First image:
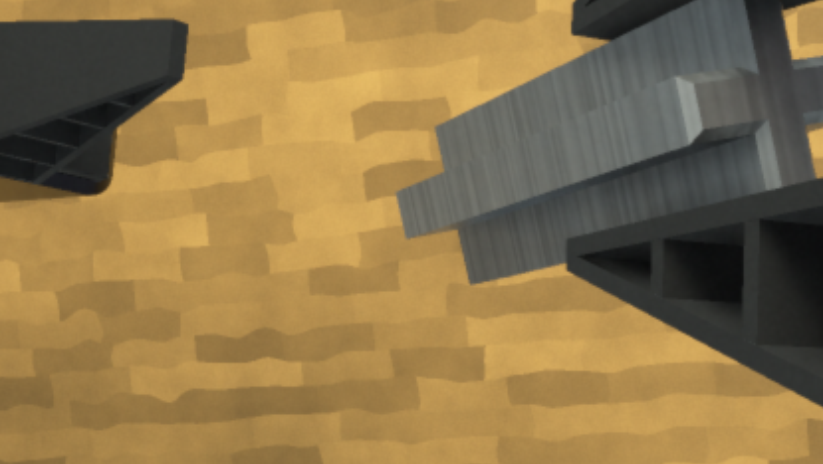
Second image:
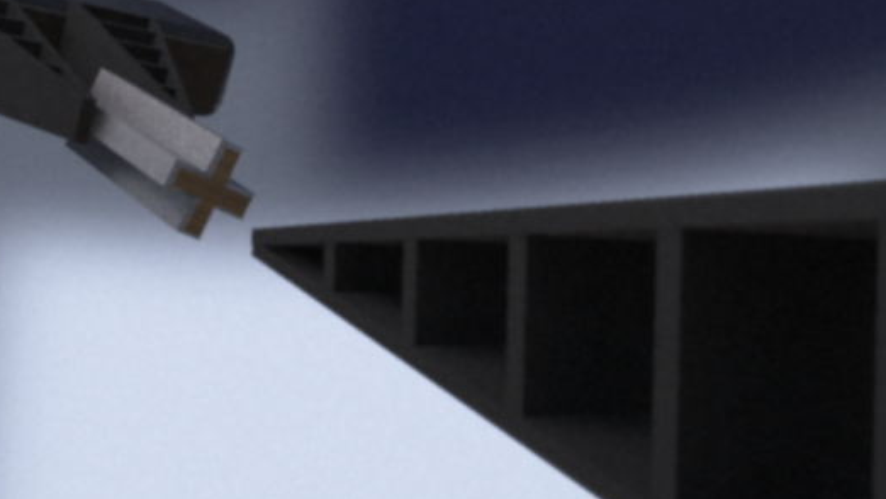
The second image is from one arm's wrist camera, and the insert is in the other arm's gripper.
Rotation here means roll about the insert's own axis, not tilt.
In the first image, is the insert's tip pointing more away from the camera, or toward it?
away
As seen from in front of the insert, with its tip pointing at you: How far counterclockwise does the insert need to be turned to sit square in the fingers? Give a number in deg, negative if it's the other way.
14
